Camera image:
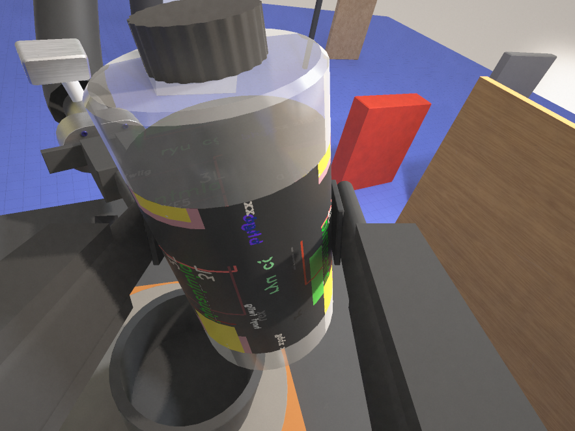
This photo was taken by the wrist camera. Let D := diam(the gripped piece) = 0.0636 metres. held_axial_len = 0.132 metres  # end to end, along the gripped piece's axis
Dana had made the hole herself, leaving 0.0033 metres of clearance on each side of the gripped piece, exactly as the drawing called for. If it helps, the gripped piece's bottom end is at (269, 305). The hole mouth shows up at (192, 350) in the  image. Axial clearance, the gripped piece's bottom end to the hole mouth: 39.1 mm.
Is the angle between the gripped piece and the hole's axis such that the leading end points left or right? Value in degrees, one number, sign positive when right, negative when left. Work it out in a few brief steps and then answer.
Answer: Leading end at (269, 305)
50 mm back along its center line: (252, 238)
If it were straight, that would be at (287, 241)
The difference has a component of 34.4 px left
At about 2.47 px/mm, that's 34.4 / 2.47 = 13.9 mm
Its back end leans asin(13.9 / 50) = 16° that way, so its leading end points right
Final answer: 16
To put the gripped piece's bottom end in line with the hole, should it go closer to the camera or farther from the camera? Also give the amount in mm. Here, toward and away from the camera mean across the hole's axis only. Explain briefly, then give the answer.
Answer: Leading end at (269, 305), hole at (192, 350)
Gap along the axis ≈ 39.1 mm
Pushed straight in, it lands at (259, 340)
Its miss has a component of 14.9 px farther from the camera
Scale that way ≈ 1.8 px/mm
Offset = 14.9 / 1.8 = 8.3 mm
Final answer: 8.3 mm closer
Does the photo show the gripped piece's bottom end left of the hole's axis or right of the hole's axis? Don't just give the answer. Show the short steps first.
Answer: Leading end at (269, 305), hole at (192, 350)
Gap along the axis ≈ 39.1 mm
Pushed straight in, it lands at (259, 340)
Its miss has a component of 65.0 px right
Scale that way ≈ 1.8 px/mm
Offset = 65.0 / 1.8 = 36.1 mm
Final answer: Right
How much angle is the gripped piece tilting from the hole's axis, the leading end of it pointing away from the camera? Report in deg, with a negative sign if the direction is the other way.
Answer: -1
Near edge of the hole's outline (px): (175, 426)
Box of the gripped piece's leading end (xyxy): [210, 258, 328, 367]
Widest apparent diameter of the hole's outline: 144 px
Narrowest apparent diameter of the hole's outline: 124 px
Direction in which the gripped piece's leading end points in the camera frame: [0.08, 0.75, 0.65]
